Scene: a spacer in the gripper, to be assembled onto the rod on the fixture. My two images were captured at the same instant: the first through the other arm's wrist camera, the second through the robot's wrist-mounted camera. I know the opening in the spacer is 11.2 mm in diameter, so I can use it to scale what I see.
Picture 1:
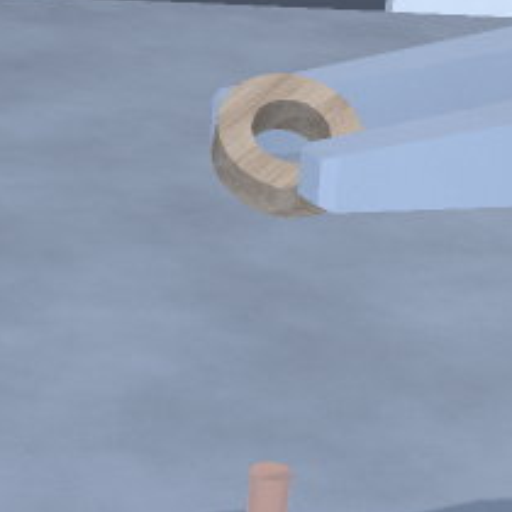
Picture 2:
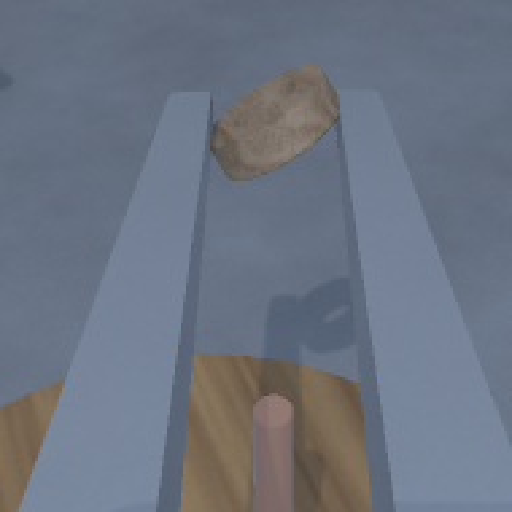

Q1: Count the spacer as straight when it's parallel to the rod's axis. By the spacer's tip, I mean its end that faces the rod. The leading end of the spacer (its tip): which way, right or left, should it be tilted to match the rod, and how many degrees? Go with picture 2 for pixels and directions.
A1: Left, 30.3°

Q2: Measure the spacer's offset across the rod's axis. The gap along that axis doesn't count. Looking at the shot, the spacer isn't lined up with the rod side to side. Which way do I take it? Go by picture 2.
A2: Left

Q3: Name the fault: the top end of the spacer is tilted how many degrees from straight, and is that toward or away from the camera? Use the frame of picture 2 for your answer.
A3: 12.1 degrees away from the camera

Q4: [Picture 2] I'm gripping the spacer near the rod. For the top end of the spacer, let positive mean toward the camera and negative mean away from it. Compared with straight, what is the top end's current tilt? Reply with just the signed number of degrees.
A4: -12.1

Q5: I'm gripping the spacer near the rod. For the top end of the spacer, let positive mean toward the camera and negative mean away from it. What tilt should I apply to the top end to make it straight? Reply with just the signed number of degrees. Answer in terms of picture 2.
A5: 12.1

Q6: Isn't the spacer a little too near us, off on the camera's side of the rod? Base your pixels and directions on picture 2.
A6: No

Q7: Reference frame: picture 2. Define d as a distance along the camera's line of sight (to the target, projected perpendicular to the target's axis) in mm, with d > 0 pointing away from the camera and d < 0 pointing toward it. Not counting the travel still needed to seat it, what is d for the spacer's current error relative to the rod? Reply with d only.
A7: 2.0

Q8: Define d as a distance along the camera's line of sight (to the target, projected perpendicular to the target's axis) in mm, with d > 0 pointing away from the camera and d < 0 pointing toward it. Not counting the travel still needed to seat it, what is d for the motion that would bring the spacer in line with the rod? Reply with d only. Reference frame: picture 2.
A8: -2.0
